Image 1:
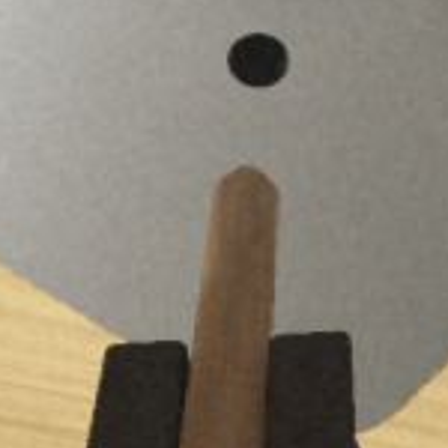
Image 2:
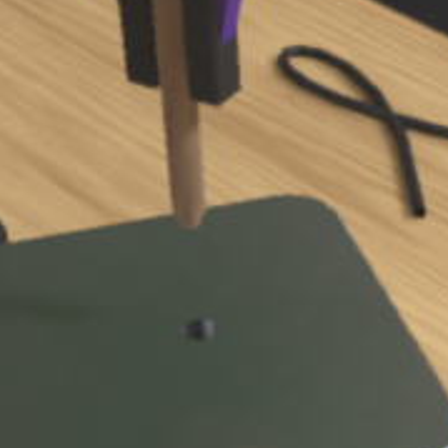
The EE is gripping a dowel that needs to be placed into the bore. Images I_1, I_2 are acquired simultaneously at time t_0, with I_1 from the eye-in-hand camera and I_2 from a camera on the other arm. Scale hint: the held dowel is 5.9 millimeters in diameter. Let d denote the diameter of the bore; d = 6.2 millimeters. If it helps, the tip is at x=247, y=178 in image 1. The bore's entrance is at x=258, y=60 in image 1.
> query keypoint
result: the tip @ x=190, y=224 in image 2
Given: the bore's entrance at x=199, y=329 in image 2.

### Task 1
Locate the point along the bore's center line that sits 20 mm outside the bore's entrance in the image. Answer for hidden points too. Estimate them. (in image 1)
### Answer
x=250, y=163
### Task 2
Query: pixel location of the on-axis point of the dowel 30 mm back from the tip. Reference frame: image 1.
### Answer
x=227, y=394
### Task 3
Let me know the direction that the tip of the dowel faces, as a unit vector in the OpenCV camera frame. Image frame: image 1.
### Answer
[-0.08, -0.44, 0.89]
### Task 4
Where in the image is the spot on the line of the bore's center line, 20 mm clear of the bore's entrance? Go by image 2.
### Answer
x=191, y=237
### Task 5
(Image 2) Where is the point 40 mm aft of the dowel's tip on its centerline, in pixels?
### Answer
x=171, y=7
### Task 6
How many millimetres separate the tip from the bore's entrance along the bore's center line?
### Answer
22.7 mm
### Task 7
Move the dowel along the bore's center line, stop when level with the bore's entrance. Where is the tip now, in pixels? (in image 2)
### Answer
x=199, y=329
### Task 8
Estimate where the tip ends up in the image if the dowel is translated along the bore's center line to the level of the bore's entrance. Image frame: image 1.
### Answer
x=257, y=60
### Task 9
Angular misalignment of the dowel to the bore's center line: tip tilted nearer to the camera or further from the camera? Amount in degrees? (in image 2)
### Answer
0°
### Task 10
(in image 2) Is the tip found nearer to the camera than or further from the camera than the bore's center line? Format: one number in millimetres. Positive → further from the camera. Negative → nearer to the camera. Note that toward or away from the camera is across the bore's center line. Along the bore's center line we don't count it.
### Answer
-0.1
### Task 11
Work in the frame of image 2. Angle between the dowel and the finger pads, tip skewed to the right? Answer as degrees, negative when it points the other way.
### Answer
0
